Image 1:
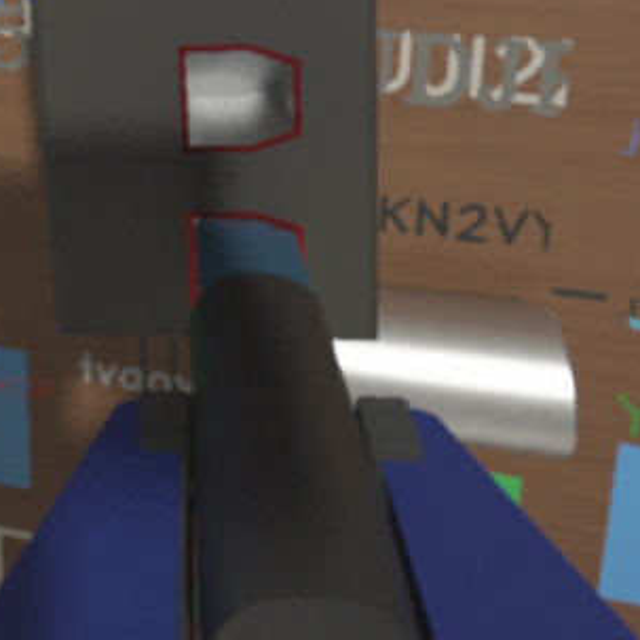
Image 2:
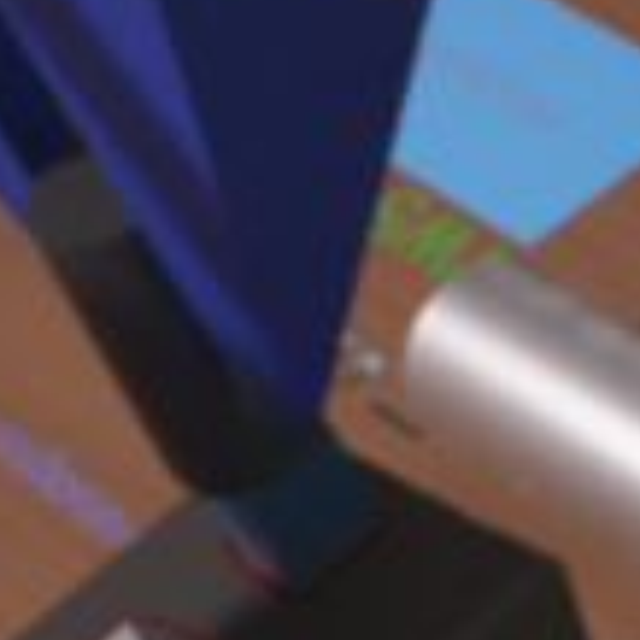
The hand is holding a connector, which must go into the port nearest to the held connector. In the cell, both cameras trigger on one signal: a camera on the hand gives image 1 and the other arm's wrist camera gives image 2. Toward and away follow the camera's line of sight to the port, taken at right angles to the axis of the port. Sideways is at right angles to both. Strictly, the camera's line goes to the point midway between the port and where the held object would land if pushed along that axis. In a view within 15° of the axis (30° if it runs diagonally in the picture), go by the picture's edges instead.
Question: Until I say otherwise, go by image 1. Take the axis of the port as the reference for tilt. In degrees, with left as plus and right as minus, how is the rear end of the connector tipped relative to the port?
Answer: -2.0°
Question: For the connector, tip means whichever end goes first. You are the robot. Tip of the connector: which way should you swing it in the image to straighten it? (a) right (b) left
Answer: a
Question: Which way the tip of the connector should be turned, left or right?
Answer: It should be turned to the right.
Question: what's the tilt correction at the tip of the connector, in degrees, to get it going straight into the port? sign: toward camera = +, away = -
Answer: +3.8°
